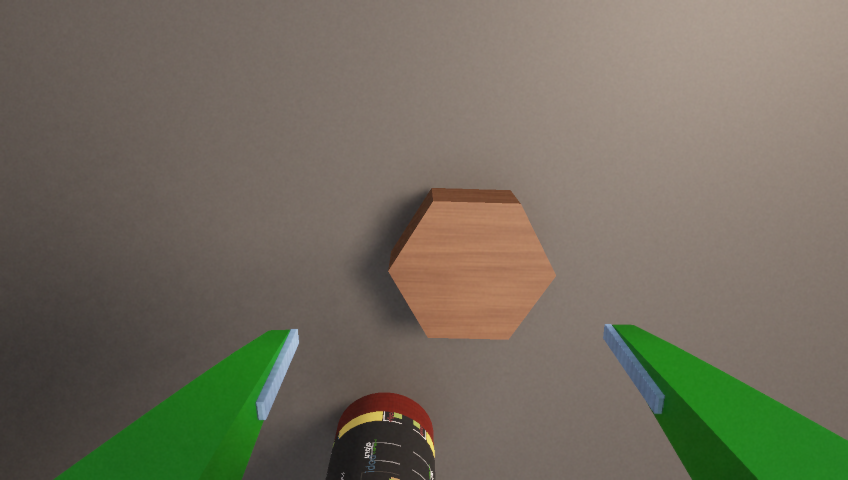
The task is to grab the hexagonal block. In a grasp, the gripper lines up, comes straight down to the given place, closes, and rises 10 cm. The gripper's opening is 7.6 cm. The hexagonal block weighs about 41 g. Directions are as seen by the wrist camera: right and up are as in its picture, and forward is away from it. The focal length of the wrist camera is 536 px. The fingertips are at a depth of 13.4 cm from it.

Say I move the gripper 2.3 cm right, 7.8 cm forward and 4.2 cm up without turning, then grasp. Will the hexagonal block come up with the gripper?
No.

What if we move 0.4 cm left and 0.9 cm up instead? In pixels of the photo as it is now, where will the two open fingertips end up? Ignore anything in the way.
(283, 301) and (588, 296)

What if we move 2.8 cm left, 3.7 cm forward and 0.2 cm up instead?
(236, 308) and (476, 304)

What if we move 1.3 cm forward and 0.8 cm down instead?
(309, 357) and (587, 353)

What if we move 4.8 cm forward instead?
(331, 310) and (555, 306)
